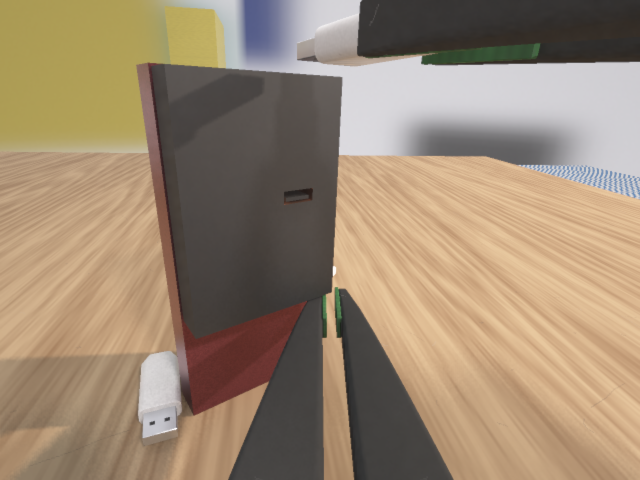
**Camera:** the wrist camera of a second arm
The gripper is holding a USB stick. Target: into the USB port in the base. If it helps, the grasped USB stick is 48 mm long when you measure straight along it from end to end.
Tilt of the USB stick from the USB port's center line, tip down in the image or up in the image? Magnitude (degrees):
3° down
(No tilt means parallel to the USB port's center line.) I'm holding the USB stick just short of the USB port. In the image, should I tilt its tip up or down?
Up
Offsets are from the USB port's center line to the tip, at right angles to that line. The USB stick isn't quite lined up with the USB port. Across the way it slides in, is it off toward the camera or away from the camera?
toward
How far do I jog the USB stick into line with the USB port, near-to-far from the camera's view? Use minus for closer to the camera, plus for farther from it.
+8.2 mm
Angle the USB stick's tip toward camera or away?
toward
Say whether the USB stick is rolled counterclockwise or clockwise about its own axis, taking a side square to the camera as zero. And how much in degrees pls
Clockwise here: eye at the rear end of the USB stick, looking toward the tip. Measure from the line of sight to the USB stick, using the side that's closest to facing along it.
15° clockwise
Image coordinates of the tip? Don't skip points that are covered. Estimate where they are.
(314, 53)
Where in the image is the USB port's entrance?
(298, 196)
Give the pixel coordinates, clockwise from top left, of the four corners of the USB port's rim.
(283, 191), (312, 187), (312, 200), (284, 205)
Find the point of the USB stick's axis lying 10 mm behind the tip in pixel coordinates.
(334, 48)
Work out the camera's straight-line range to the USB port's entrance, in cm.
13.3 cm
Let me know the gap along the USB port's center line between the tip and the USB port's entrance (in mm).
9.3
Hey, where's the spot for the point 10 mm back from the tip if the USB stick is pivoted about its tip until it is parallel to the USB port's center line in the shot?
(335, 51)
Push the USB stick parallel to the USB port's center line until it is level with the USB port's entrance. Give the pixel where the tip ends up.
(296, 55)
